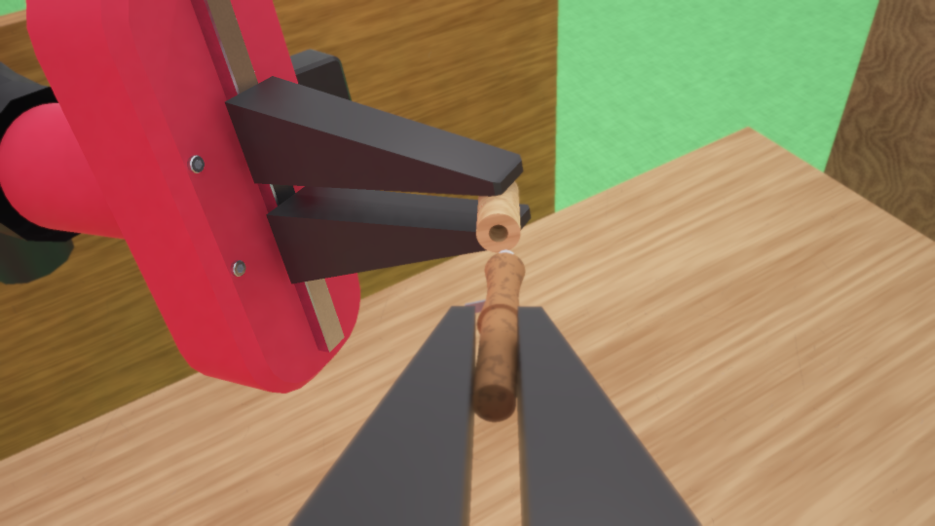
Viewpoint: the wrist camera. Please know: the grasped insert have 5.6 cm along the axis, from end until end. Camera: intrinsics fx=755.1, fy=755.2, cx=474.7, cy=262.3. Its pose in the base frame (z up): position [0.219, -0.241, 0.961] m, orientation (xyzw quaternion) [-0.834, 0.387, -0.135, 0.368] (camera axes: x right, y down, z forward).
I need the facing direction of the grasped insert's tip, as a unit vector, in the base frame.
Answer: [0.73, 0.58, -0.35]
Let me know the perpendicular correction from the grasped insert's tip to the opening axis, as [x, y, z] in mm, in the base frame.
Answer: [-1.1, 1.3, 0.2]
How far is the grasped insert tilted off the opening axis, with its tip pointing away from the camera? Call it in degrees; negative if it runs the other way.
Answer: 6
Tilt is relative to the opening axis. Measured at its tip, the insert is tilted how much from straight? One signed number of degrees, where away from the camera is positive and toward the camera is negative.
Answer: +6°
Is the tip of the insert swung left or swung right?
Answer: It's swung right.
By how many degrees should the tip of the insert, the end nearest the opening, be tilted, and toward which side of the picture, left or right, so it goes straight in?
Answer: 2° to the left
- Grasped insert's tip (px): [506, 258]
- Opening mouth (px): [498, 233]
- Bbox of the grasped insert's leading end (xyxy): [496, 249, 515, 266]
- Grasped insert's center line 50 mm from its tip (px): [495, 380]
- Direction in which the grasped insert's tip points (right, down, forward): [0.07, -0.40, 0.91]
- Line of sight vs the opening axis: 27 degrees
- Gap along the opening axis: 11.5 mm
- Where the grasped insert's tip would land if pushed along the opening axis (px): [505, 234]
